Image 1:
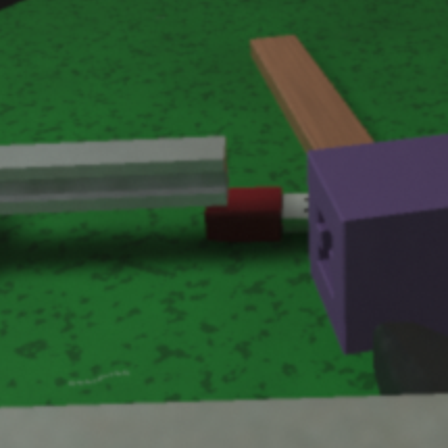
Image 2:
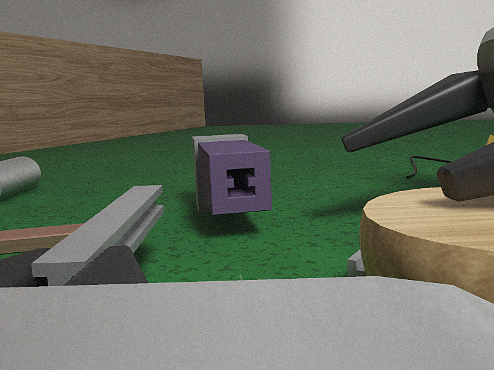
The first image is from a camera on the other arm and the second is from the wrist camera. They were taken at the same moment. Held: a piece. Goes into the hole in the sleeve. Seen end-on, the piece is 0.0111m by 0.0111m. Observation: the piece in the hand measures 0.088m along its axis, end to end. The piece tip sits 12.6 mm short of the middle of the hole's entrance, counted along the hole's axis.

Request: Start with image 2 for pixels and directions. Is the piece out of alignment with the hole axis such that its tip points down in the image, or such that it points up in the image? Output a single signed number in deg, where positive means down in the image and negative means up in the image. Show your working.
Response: Tip at [149, 199]
50 mm back along its center line: [113, 235]
If it were straight, that would be at [143, 233]
The difference has a component of 1.3 px down in the image
At about 3.34 px/mm, that's 1.3 / 3.34 = 0.4 mm
Its rear end leans asin(0.4 / 50) = 0° that way
Answer: 0

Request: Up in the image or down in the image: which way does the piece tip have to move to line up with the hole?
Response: up

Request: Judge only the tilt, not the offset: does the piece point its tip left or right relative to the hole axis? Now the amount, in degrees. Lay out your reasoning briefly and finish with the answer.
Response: Tip at [149, 199]
50 mm back along its center line: [113, 235]
If it were straight, that would be at [143, 233]
The difference has a component of 30.5 px left
At about 3.56 px/mm, that's 30.5 / 3.56 = 8.6 mm
Its rear end leans asin(8.6 / 50) = 10° that way, so its tip points right
Answer: 10° right
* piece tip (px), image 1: [226, 170]
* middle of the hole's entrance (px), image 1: [324, 249]
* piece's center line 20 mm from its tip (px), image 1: [134, 174]
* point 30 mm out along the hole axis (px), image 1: [156, 272]
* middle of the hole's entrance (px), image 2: [241, 183]
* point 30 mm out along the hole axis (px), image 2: [254, 196]
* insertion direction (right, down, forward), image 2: [-0.17, -0.16, 0.97]
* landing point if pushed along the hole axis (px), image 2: [150, 193]
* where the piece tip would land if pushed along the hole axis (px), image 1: [283, 163]

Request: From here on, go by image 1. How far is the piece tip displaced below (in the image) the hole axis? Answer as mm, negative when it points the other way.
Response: -17.9

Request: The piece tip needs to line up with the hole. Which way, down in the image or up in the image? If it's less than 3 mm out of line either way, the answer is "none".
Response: down
